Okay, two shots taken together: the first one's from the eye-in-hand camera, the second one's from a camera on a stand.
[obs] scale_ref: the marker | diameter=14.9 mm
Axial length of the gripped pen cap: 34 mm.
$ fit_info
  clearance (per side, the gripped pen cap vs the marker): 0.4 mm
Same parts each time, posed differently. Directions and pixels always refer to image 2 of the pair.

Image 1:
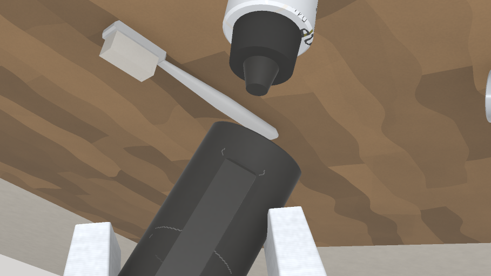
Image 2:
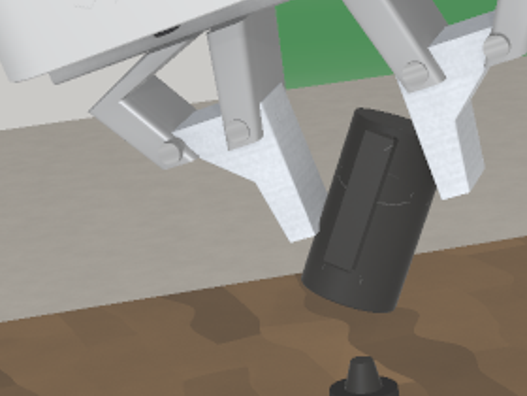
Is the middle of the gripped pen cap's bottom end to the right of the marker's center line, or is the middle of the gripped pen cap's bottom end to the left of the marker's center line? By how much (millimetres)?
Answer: left, 2 mm

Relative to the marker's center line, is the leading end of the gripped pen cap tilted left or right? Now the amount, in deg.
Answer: left, 21°

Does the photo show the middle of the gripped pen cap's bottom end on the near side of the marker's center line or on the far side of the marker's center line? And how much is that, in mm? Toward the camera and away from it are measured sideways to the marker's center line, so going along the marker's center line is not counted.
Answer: far side, 1 mm
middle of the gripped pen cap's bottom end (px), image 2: [347, 294]
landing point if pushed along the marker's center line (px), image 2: [351, 359]

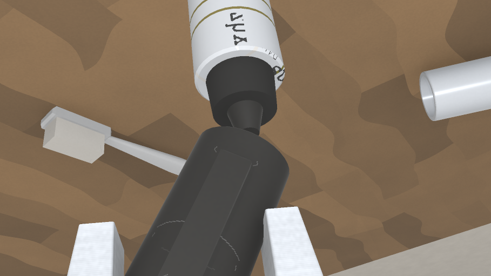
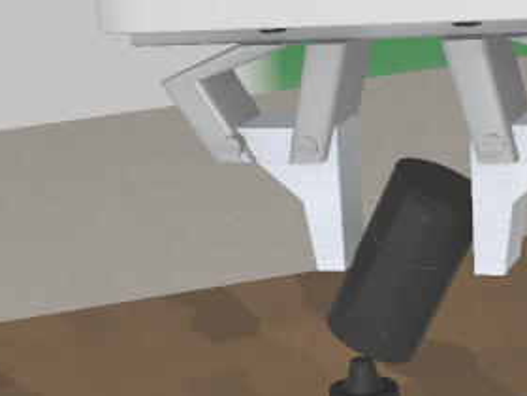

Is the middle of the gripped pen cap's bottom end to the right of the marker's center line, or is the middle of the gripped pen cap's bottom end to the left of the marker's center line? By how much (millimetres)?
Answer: right, 2 mm

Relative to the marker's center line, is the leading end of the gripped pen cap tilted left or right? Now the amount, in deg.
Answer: left, 26°

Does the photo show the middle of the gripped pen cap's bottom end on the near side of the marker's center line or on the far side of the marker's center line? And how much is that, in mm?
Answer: far side, 1 mm
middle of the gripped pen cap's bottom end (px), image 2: [370, 335]
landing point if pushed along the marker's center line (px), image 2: [371, 357]

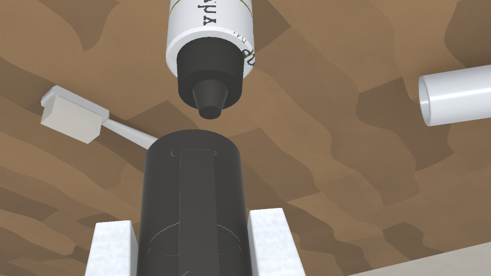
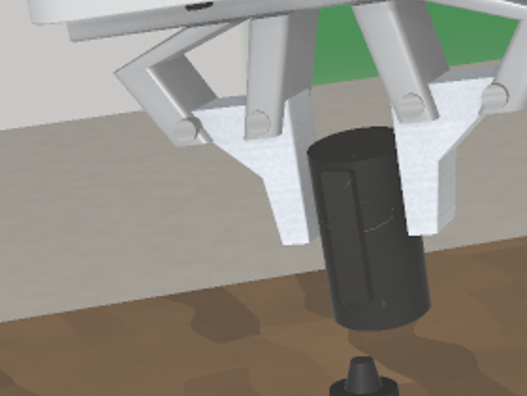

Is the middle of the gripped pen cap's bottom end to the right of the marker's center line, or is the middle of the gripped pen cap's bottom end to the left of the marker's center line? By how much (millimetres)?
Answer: right, 5 mm

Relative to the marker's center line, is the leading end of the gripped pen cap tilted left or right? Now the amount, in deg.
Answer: right, 5°

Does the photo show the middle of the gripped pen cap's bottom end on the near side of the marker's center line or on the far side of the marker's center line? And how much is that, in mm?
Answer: far side, 3 mm
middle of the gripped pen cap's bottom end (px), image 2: [382, 310]
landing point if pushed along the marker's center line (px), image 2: [384, 352]
